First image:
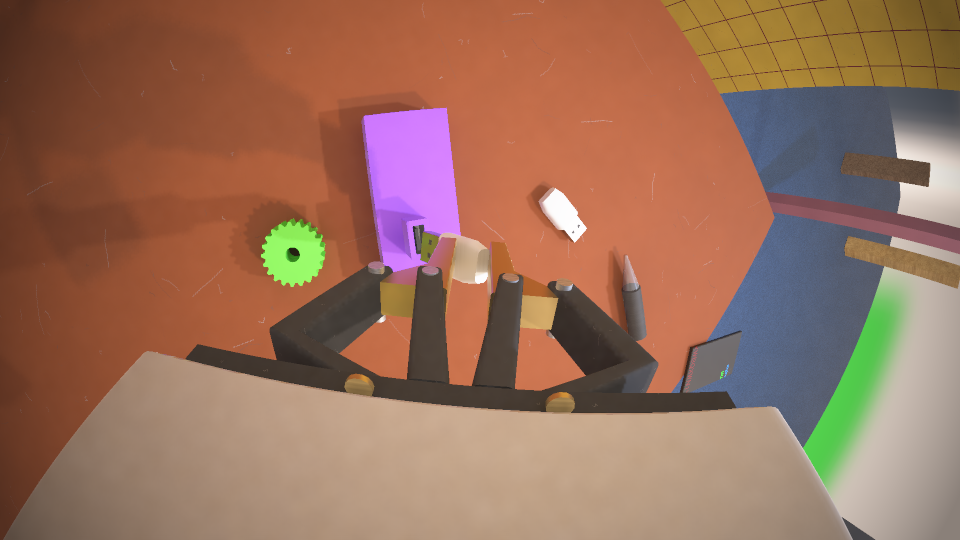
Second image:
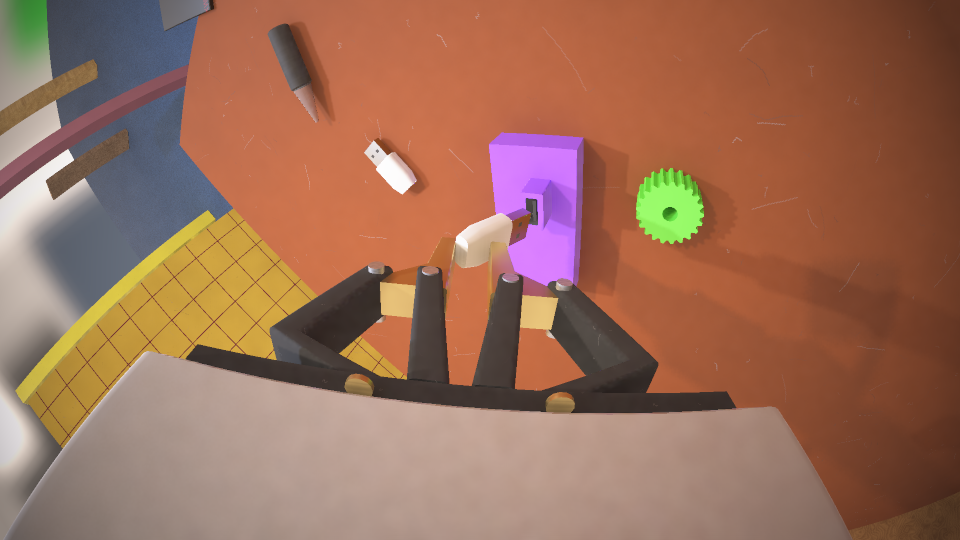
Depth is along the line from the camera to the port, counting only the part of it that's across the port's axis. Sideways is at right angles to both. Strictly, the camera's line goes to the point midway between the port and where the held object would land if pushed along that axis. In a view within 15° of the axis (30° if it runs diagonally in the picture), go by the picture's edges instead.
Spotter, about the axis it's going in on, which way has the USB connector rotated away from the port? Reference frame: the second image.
Clockwise
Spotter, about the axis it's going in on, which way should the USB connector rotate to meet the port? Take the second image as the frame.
Counterclockwise
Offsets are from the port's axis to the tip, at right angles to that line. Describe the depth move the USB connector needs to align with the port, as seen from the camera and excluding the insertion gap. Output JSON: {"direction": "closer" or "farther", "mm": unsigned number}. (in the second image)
{"direction": "farther", "mm": 1}
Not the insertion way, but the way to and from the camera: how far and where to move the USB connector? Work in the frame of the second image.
1 mm farther from the camera
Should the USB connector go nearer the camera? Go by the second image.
No
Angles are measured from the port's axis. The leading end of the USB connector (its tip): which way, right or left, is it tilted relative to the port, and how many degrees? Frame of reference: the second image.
Right, 23.9°
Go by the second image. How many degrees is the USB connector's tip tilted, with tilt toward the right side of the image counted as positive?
23.9°
